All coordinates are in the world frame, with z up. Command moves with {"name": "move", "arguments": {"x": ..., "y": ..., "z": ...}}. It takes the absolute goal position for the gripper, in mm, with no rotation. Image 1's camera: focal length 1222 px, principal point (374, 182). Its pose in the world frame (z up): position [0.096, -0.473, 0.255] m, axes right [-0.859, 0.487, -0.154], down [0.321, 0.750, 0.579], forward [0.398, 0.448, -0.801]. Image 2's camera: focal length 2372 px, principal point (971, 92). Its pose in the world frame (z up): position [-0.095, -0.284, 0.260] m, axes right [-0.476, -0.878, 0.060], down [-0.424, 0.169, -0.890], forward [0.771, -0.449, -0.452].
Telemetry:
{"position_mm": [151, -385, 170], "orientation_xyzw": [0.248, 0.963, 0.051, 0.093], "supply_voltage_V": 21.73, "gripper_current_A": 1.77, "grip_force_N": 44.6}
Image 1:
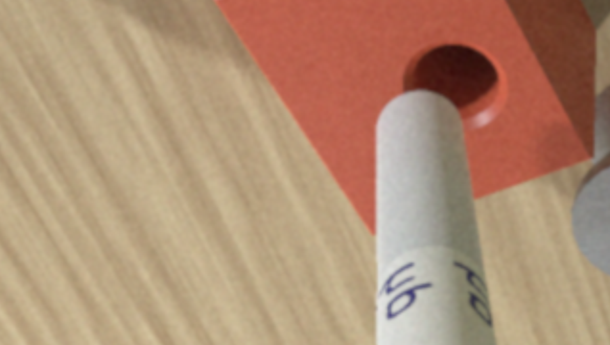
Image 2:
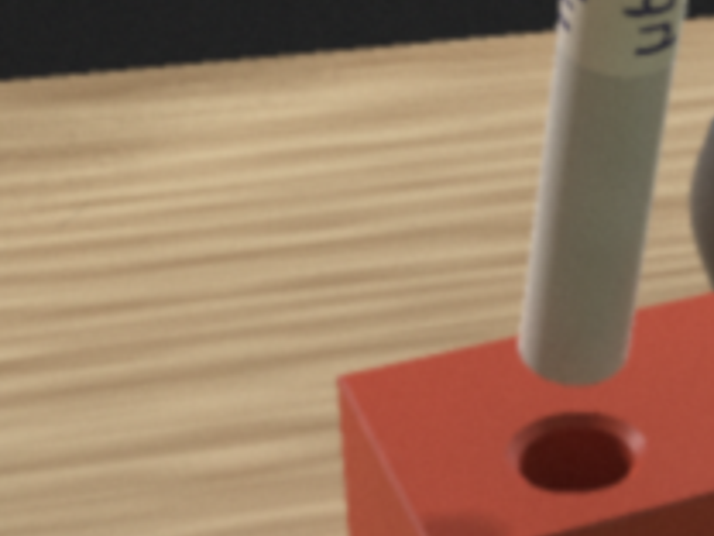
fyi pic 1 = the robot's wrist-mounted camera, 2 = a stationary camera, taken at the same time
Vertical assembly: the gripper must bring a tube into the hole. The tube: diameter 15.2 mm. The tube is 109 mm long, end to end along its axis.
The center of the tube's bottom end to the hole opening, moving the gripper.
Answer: {"name": "move", "arguments": {"x": 146, "y": -384, "z": 157}}
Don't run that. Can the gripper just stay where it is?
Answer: {"name": "move", "arguments": {"x": 151, "y": -385, "z": 170}}
